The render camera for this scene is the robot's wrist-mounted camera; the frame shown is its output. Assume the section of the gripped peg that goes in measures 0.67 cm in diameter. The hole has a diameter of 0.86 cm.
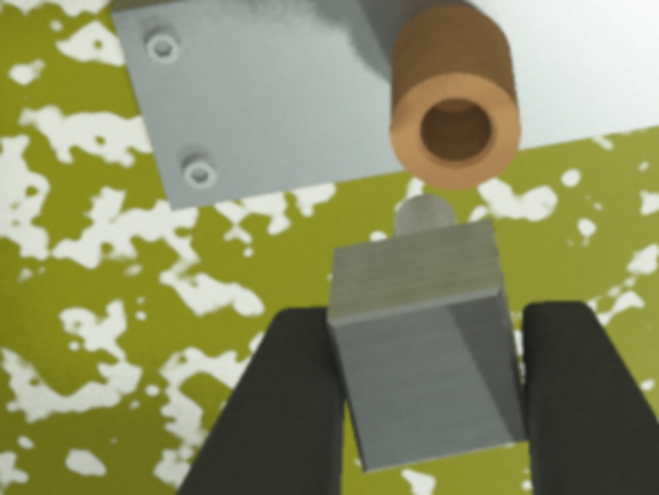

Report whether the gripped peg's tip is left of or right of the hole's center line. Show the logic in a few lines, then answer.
Tip at [425, 220], hole at [455, 132]
Gap along the axis ≈ 17.5 mm
Pushed straight in, it lands at [424, 142]
Its miss has a component of 32.1 px left
Scale that way ≈ 8.48 px/mm
Offset = 32.1 / 8.48 = 3.8 mm
So: Left

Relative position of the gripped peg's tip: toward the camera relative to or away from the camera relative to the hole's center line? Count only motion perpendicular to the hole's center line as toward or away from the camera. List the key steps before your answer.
Tip at [425, 220], hole at [455, 132]
Gap along the axis ≈ 17.5 mm
Pushed straight in, it lands at [424, 142]
Its miss has a component of 8.8 px away from the camera
Scale that way ≈ 7.46 px/mm
Offset = 8.8 / 7.46 = 1.2 mm
So: Away

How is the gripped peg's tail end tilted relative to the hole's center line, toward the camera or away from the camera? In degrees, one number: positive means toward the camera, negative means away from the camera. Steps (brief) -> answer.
If it were straight, the gripped peg would be seen about 31° from end-on
It's seen about 23° from end-on
Its tail end leans 31 - 23 = 8° toward the camera, so its tip points away from the camera
So: +8
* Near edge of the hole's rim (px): [454, 100]
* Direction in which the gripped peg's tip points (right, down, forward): [-0.06, -0.27, 0.96]
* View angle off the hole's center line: 28 degrees
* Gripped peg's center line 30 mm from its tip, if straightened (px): [428, 393]
